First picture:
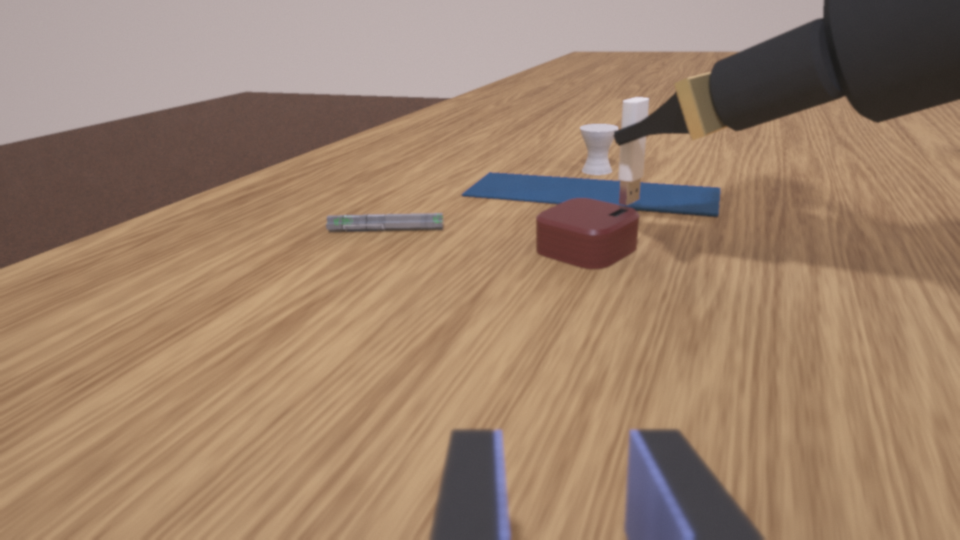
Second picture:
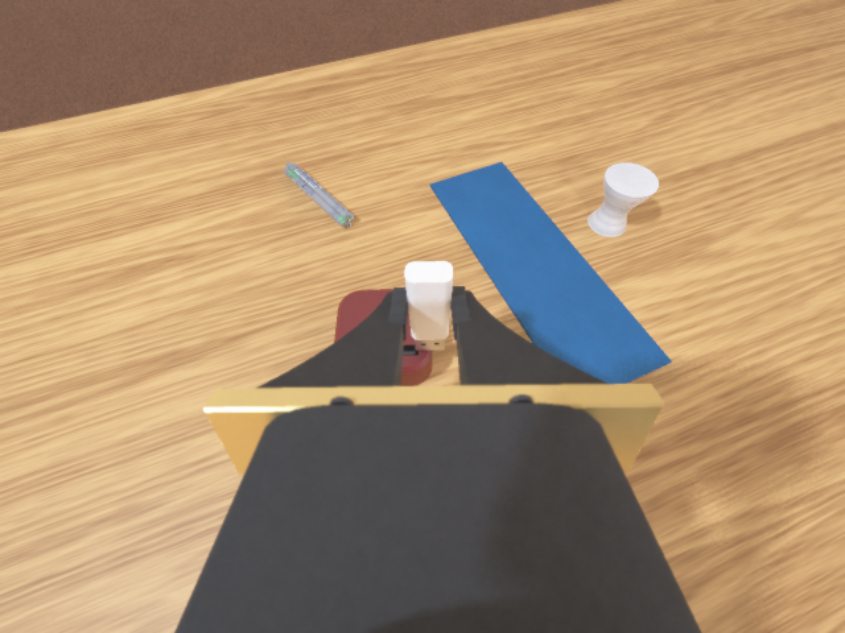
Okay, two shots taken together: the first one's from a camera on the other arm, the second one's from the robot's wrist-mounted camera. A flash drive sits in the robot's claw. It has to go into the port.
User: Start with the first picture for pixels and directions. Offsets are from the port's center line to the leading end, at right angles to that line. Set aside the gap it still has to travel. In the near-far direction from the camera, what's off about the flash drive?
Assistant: It's too far from the camera.
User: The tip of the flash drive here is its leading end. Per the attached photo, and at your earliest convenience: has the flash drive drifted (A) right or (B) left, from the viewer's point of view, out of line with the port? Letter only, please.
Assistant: A
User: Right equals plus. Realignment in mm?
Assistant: -4.7 mm
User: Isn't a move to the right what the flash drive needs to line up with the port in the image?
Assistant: No
